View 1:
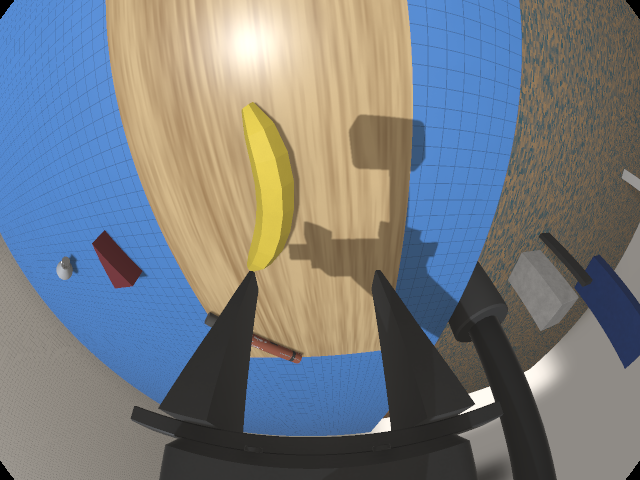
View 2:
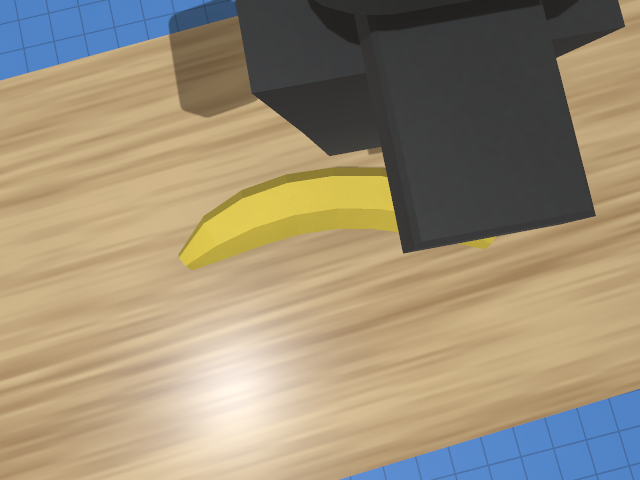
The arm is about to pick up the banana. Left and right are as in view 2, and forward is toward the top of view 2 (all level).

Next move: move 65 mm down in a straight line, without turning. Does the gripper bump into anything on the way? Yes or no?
Yes
